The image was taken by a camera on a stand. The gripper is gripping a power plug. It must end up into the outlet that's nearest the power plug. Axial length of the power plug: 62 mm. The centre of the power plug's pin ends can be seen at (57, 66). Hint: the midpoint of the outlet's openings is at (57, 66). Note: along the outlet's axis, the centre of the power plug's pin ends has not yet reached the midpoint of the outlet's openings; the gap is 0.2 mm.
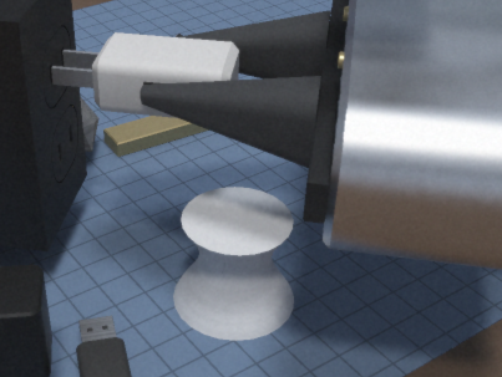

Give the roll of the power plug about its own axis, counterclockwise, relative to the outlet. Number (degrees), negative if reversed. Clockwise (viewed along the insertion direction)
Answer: 0
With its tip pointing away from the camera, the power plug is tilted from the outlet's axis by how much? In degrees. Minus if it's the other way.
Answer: 0
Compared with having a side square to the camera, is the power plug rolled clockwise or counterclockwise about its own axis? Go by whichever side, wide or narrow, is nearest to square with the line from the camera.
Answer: counterclockwise
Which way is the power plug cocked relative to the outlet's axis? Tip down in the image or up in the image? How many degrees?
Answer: 0°
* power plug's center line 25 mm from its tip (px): (127, 72)
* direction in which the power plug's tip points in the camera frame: [-0.98, -0.11, 0.17]
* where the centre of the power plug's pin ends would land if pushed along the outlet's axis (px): (57, 66)
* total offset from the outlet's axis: 0.4 mm
